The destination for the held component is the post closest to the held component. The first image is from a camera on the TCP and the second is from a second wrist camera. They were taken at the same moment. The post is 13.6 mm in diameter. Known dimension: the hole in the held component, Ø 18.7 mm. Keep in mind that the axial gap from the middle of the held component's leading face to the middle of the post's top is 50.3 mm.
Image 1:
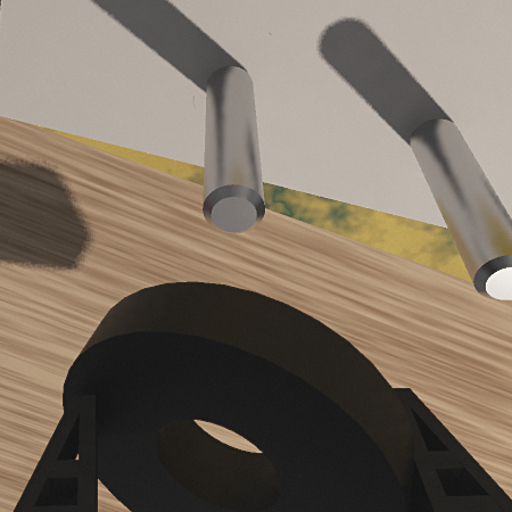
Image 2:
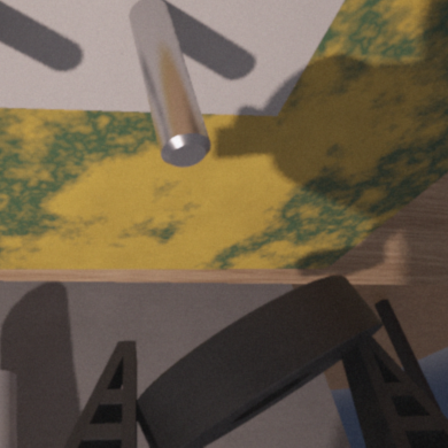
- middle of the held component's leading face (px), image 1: x=237, y=409
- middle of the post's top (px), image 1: x=233, y=215
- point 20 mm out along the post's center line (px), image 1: x=236, y=278
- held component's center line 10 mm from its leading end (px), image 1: x=217, y=463
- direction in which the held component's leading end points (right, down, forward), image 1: [0.43, -0.49, 0.75]
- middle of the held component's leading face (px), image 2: x=242, y=347
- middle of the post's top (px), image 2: x=187, y=155
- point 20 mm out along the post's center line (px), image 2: x=205, y=220
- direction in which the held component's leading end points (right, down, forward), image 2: [-0.46, -0.72, 0.51]
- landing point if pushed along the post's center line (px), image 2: x=189, y=157
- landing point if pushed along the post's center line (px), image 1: x=231, y=212

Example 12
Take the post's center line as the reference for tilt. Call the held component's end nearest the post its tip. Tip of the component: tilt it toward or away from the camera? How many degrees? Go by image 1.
Toward, 3°

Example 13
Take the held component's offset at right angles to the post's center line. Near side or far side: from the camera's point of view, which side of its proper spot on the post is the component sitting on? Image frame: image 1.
Near side

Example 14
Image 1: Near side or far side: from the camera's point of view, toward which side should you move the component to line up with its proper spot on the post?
Far side

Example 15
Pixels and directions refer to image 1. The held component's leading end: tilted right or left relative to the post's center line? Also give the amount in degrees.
right, 18°

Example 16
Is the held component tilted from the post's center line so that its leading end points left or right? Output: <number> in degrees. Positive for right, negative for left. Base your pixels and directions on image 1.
18
